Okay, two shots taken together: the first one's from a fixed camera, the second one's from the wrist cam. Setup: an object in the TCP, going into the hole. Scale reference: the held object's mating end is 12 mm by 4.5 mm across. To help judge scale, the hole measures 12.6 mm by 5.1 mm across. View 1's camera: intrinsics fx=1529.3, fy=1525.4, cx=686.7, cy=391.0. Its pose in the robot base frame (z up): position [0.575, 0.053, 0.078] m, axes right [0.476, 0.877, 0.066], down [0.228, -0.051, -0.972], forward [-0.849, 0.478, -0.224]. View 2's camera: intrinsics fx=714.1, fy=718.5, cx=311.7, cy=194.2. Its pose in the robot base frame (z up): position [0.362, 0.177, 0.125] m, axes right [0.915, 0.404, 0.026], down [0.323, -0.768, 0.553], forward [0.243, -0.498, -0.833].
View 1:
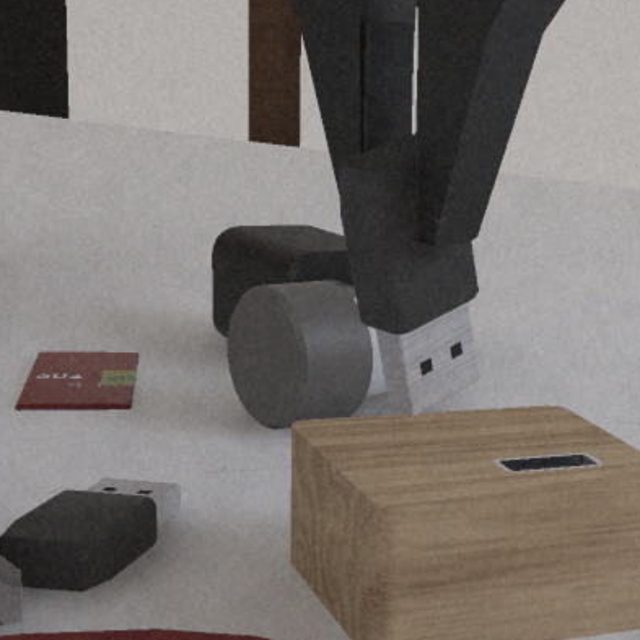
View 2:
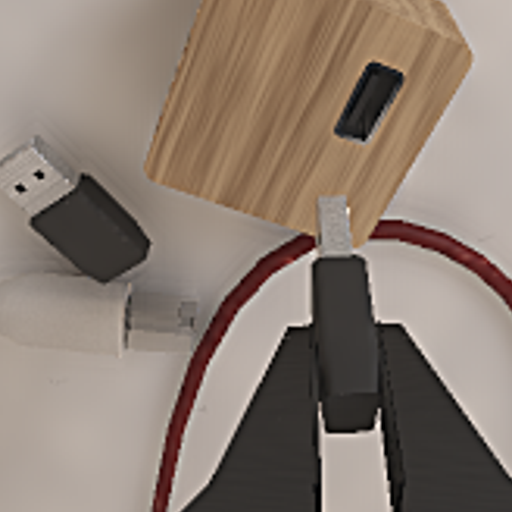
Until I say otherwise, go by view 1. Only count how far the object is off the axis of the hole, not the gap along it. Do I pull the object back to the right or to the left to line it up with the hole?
right
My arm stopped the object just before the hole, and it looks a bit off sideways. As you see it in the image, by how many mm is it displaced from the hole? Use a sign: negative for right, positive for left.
+15 mm
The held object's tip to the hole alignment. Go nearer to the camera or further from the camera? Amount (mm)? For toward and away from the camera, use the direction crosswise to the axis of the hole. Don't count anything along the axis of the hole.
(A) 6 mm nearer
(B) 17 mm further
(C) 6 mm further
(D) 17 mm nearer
C
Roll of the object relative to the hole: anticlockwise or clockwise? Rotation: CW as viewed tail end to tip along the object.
Anticlockwise
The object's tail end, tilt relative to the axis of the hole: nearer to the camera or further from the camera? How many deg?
Nearer, 13.7°
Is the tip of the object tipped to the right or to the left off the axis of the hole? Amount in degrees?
Right, 9.5°
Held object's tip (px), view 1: (435, 394)
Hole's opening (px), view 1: (548, 462)
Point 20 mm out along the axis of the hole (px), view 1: (555, 317)
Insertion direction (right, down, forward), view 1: [-0.07, 0.97, 0.22]
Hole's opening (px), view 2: (368, 105)
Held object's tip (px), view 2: (330, 218)
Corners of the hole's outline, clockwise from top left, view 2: (371, 65), (400, 77), (365, 142), (337, 131)
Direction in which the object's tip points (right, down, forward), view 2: [-0.07, -0.76, 0.64]
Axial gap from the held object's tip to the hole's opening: 10 mm
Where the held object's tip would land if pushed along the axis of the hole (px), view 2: (327, 183)
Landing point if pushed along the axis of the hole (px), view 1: (433, 472)
